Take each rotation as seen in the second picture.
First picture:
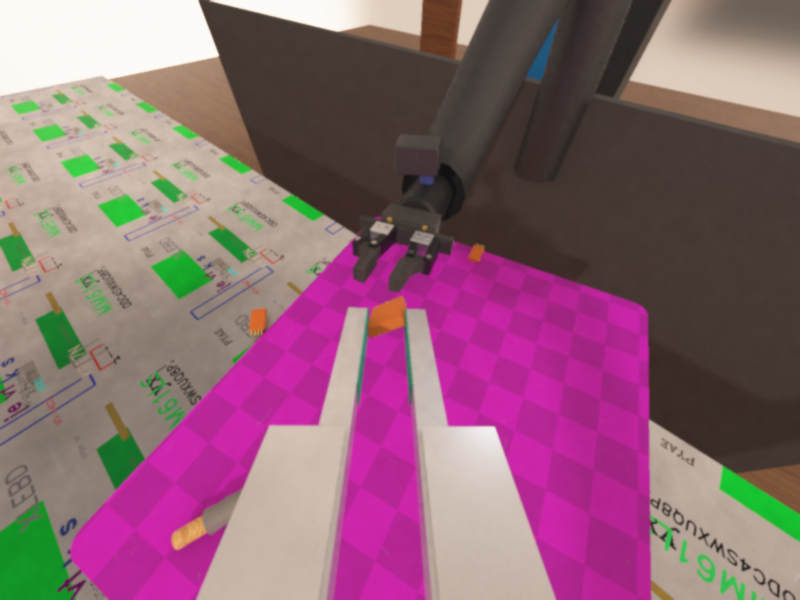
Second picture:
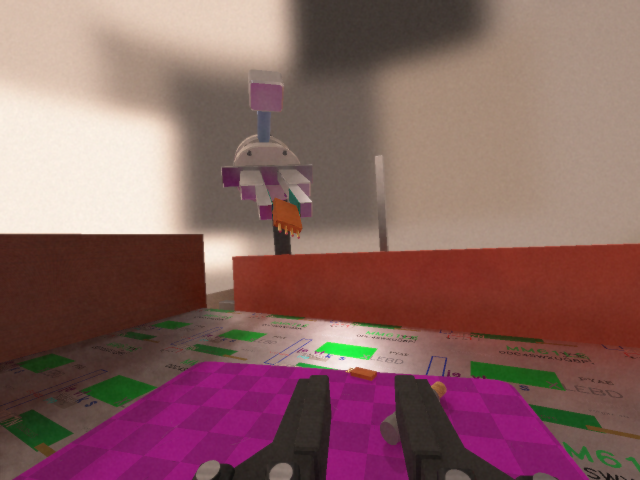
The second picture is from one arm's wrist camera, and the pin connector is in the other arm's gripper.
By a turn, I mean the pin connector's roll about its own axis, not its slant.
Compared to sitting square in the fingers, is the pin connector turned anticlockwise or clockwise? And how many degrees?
25° clockwise

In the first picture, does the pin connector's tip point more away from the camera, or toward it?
away
